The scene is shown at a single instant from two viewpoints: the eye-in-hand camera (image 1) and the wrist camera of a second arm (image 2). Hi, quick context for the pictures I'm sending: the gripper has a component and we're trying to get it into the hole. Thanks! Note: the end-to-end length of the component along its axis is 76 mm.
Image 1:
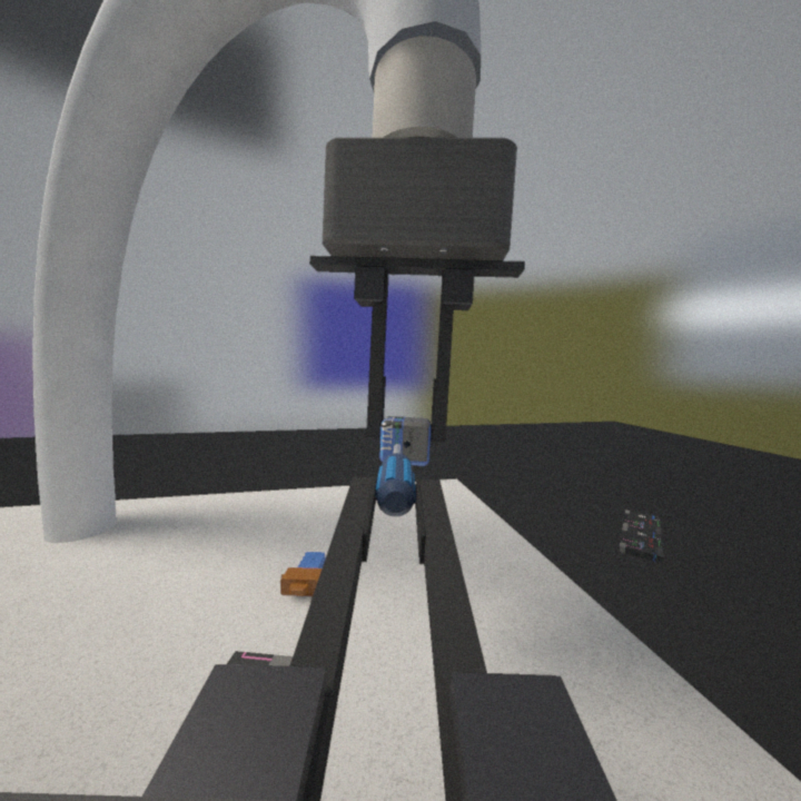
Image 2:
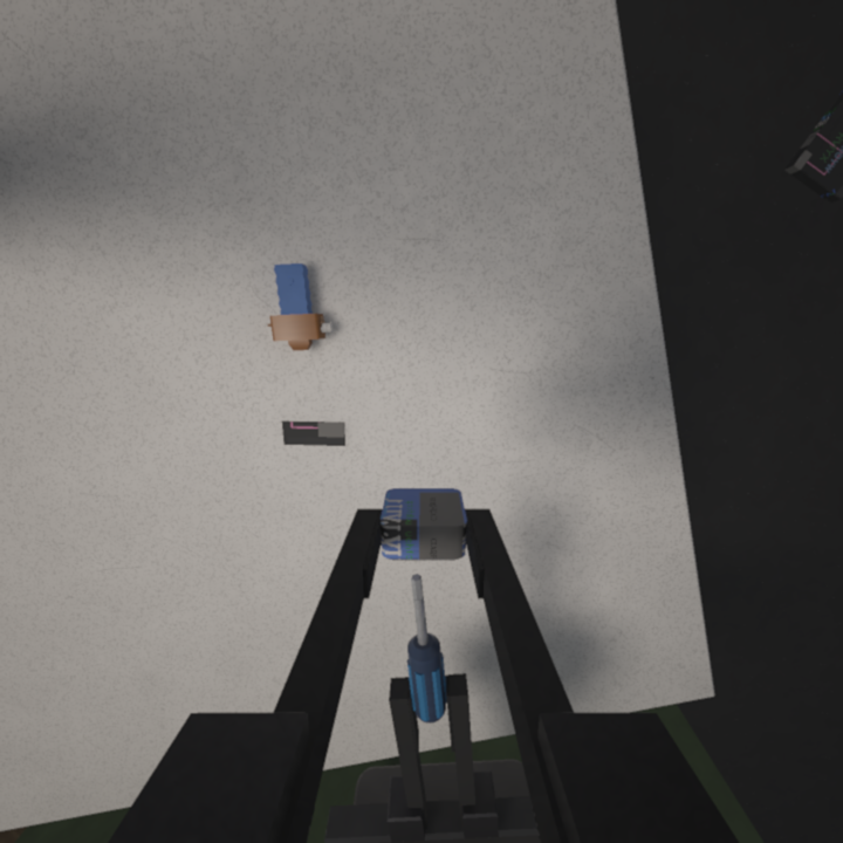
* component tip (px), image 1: (397, 447)
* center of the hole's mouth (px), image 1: (406, 444)
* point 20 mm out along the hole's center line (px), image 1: (404, 454)
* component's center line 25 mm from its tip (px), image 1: (397, 460)
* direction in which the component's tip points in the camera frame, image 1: [0.00, -0.15, 0.99]
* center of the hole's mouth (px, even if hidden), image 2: (427, 539)
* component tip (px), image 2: (416, 576)
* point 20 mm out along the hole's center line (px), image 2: (426, 580)
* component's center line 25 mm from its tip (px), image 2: (421, 625)
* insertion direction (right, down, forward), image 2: [0.00, -0.95, -0.32]
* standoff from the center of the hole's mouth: 15.9 mm
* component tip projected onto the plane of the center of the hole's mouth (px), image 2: (415, 544)
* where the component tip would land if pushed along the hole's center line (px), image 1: (400, 439)
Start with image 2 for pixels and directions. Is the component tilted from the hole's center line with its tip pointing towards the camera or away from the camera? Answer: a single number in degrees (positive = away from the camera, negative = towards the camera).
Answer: +1.3
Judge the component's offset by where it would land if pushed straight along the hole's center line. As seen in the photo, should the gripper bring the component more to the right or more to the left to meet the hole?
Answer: It should bring it more to the right.
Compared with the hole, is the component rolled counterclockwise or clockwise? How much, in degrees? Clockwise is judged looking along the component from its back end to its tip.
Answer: Can't tell exactly from this view: probably between 1.0 degrees clockwise and 37.0 degrees counterclockwise. I'd look again from closer, or from another side.
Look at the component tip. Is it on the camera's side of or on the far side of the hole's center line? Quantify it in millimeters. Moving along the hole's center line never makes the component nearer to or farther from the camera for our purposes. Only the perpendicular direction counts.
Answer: 2.7 mm to the camera's side
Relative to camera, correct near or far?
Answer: Far
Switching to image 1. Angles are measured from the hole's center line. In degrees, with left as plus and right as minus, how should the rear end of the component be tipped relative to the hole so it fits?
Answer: +4.5°
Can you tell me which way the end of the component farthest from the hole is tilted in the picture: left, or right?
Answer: Right
